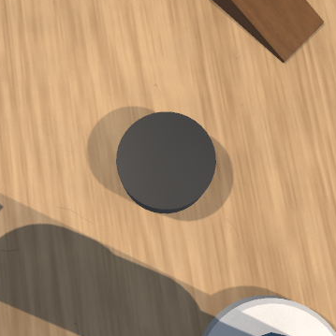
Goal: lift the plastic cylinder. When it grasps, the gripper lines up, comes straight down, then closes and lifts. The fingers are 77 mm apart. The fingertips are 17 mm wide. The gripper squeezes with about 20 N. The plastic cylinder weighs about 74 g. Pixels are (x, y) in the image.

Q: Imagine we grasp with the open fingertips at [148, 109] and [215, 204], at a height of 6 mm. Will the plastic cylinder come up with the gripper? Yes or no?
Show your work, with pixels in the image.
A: Way in: clear.
The fingers overlap it by 23 mm from their tips.
Width at the pads: 59 mm
Once gripped, the pads press on it about 5° from head-on.
Weight: about 74 g
Center of mass: [165, 164], 13 mm horizontally from the middle of where it's gripped
The pads can hold that.
Answer: Yes
